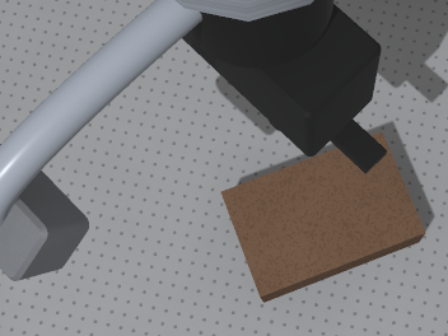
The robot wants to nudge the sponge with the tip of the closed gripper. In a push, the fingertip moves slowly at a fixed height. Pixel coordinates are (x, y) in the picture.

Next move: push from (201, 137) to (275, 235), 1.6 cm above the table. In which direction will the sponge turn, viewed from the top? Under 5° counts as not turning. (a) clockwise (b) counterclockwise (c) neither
b
